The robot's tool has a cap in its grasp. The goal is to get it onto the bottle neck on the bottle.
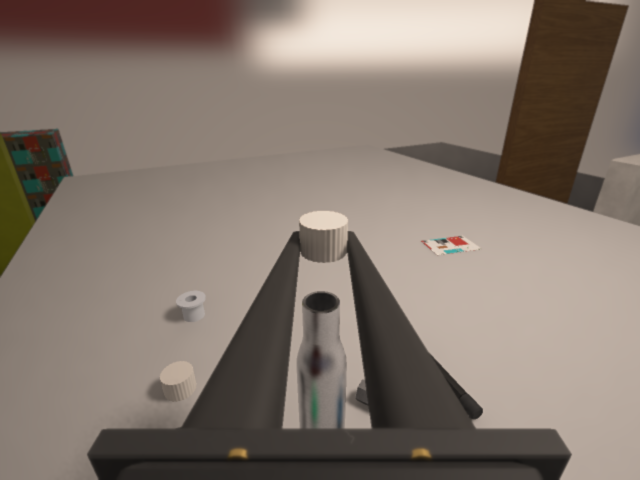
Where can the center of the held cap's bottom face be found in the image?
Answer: (323, 251)
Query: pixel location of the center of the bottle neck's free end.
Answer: (321, 301)
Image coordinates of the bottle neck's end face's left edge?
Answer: (301, 301)
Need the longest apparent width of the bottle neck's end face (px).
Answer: 38 px
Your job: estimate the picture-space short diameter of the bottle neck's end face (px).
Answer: 22 px
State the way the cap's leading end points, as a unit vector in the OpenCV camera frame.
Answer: [0.00, 0.90, 0.44]
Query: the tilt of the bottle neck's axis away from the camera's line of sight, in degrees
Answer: 54°
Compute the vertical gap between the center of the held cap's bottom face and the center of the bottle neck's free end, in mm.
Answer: 15.6 mm
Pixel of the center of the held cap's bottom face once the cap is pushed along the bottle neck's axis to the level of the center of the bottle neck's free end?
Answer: (323, 278)
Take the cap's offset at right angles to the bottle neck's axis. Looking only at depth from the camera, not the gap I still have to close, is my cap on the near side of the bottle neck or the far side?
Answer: It's on the far side.
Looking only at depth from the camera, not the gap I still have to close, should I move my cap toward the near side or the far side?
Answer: Toward the near side.
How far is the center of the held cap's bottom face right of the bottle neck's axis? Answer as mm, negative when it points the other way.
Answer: 1.3
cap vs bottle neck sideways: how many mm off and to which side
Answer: 1.3 mm, right
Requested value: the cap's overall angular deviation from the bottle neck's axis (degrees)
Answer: 1°
